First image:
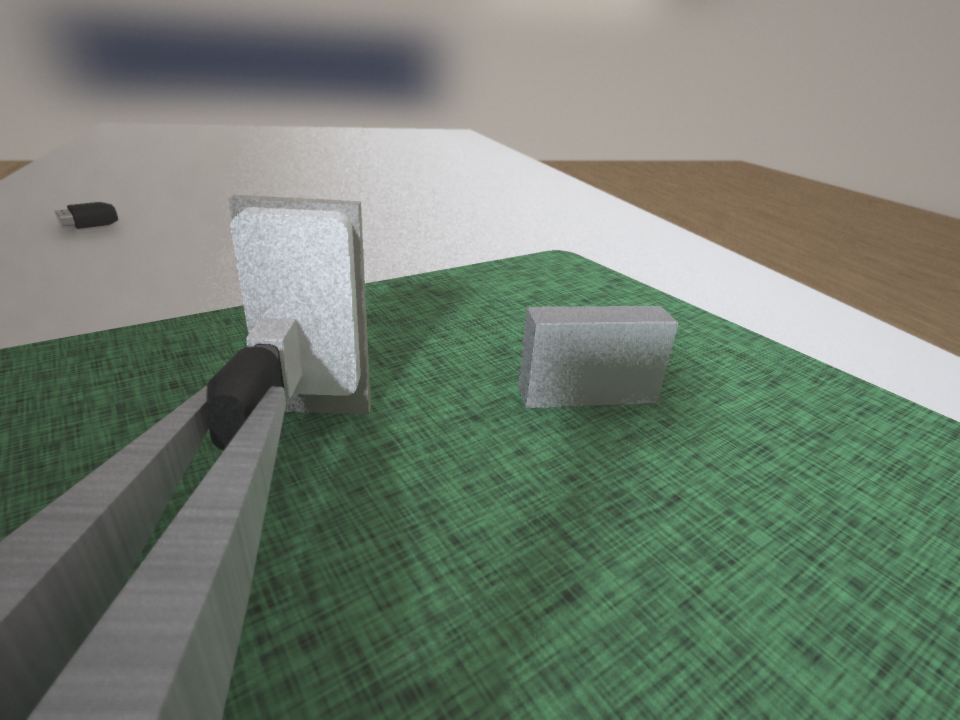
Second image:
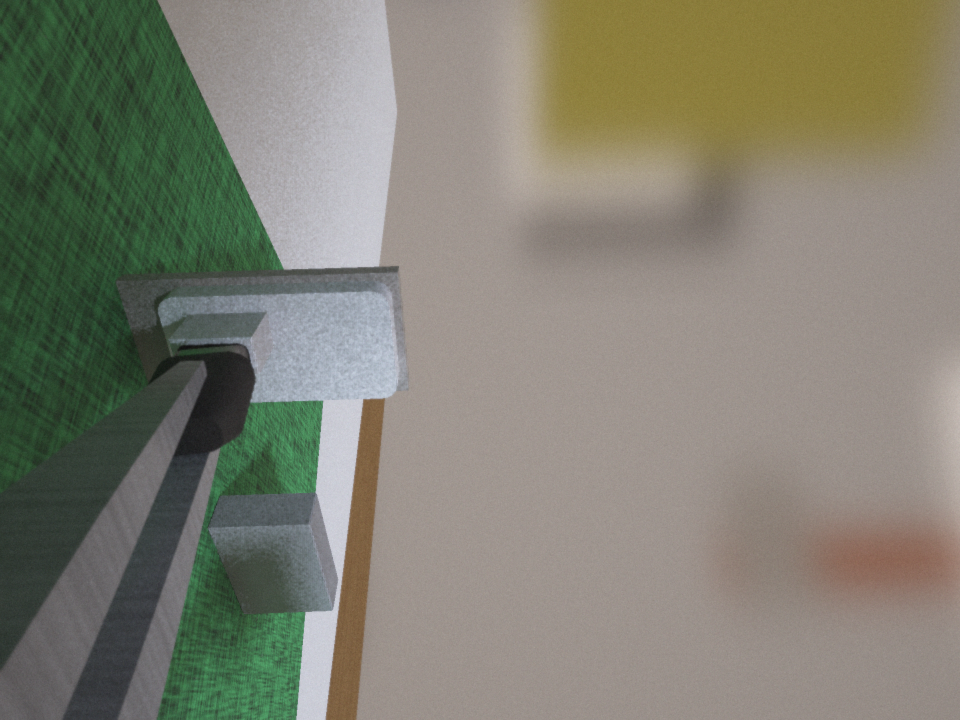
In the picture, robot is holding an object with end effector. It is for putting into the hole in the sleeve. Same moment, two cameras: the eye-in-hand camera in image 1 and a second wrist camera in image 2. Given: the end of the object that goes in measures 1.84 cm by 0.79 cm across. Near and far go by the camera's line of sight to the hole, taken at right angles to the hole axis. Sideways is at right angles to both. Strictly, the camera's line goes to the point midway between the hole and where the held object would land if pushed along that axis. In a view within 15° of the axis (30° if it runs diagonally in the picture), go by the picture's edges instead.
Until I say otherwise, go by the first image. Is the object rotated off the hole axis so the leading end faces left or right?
right
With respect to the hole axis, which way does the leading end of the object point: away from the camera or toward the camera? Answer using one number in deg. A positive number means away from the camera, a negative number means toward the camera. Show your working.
Leading end at (267, 371)
30 mm back along its center line: (232, 416)
If it were straight, that would be at (233, 429)
The difference has a component of 10.5 px toward the camera
At about 2.91 px/mm, that's 10.5 / 2.91 = 3.6 mm
Its back end leans asin(3.6 / 30) = 7° that way, so its leading end points away from the camera
=> 7
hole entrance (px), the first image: (268, 369)
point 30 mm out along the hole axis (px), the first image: (234, 426)
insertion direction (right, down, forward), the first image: [-0.03, -0.50, 0.87]
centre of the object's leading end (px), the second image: (212, 360)
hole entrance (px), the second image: (214, 357)
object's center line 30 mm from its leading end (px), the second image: (187, 427)
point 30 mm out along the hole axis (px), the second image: (170, 423)
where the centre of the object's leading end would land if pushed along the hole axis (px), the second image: (214, 357)
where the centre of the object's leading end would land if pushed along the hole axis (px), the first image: (268, 369)
